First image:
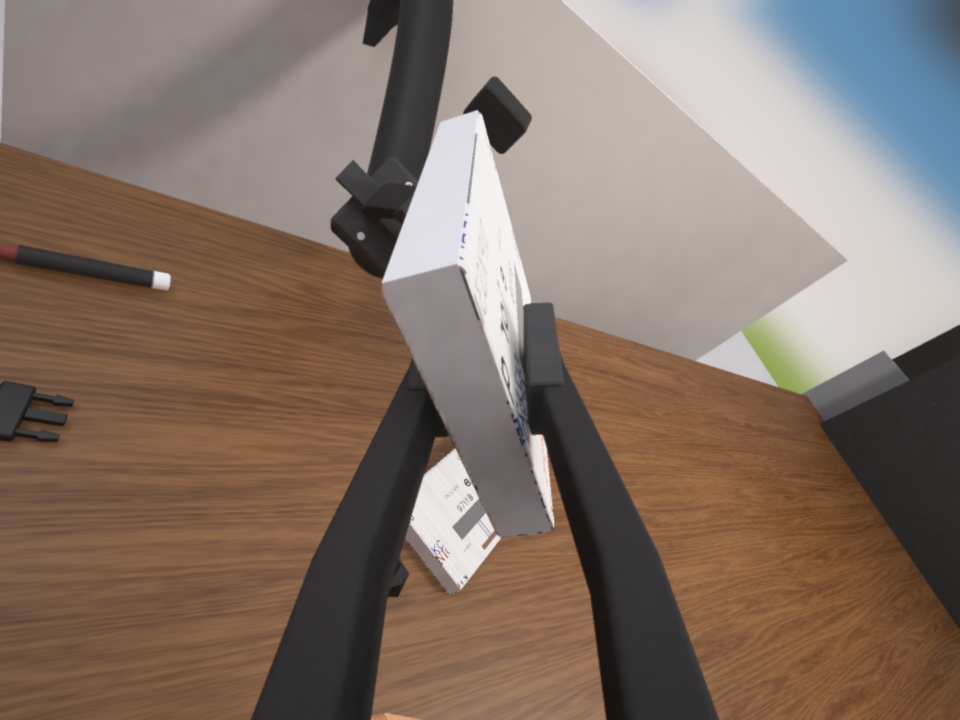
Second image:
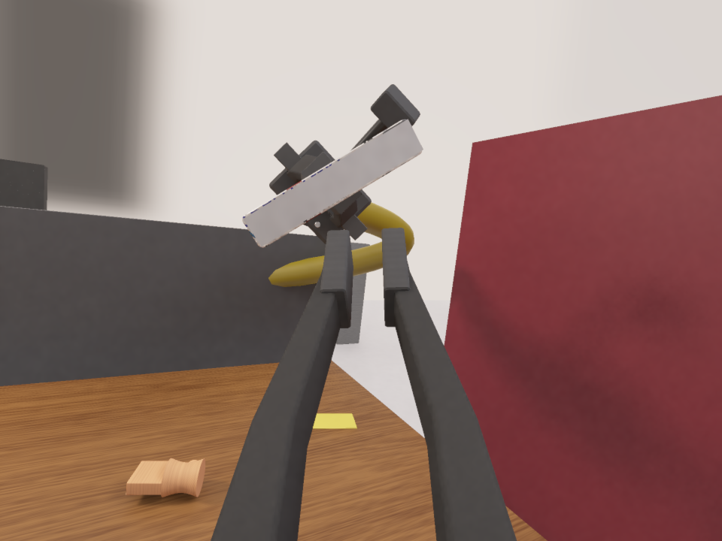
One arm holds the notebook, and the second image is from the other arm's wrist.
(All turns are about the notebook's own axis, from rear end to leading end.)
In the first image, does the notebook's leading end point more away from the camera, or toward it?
away

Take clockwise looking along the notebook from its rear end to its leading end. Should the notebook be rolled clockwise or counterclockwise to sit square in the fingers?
clockwise

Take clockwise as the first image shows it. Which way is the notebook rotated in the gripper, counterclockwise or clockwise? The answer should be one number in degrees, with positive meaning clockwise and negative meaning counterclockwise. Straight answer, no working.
-13

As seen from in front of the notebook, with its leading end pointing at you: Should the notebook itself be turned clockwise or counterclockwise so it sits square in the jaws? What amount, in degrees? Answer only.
13° counterclockwise
